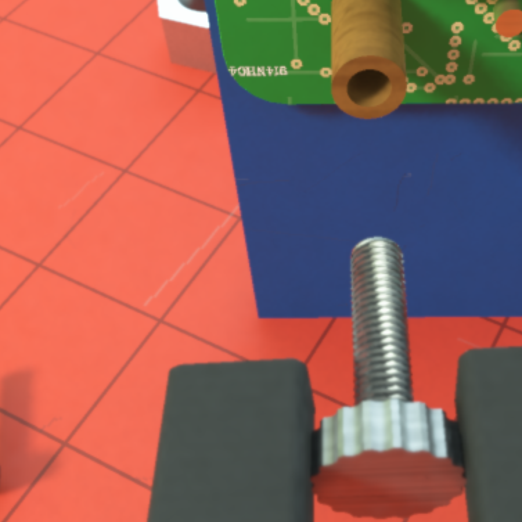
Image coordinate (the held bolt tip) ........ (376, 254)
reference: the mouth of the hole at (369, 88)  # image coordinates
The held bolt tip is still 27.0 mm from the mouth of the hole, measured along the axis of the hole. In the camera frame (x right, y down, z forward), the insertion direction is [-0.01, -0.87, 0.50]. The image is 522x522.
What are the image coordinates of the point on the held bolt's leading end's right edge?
(402, 253)
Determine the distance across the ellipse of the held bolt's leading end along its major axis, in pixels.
51 px
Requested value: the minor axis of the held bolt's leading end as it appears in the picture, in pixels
36 px
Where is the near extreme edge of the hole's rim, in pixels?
(368, 69)
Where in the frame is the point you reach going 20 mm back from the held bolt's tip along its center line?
(385, 438)
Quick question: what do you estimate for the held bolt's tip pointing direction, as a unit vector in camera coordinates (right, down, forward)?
[-0.01, -0.82, 0.57]
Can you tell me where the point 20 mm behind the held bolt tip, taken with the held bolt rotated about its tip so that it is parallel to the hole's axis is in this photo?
(383, 447)
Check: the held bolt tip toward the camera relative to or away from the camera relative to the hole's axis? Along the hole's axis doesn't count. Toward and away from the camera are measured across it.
toward
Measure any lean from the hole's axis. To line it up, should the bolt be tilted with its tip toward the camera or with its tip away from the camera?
Tilt it 5° with its tip toward the camera.
